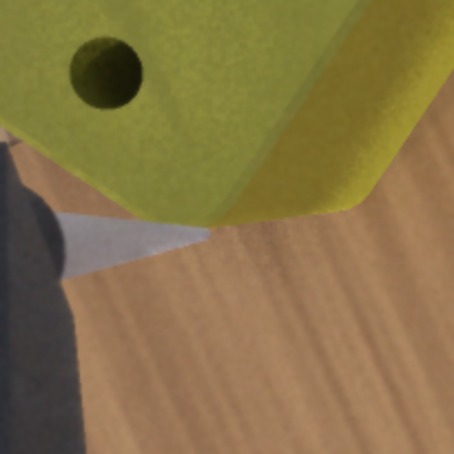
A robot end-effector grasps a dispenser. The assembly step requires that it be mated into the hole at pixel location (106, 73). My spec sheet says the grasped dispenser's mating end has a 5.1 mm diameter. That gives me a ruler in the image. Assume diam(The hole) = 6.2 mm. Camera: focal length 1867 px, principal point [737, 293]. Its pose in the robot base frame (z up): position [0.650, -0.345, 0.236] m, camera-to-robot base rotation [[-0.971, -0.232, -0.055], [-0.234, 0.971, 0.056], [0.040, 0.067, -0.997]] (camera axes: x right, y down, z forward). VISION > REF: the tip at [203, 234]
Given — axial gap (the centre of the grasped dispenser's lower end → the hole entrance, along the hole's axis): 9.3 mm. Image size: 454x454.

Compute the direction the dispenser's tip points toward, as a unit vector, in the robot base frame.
[-0.01, 0.01, -1.00]
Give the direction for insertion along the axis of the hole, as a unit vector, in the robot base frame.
[0.00, 0.00, -1.00]
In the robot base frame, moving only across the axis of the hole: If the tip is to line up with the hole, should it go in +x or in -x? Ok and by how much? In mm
+x, 13.0 mm
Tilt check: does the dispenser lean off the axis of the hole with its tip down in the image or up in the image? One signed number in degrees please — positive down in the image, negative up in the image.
1
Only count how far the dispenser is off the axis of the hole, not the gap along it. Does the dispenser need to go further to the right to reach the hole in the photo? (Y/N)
N
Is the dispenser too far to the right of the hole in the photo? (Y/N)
Y
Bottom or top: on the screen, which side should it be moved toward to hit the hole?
top
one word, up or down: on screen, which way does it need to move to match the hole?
up
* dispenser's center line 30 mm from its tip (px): [87, 243]
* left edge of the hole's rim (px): [69, 73]
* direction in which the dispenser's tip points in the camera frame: [-0.04, -0.05, 1.00]
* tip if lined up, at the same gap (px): [71, 67]
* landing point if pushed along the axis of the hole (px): [230, 230]
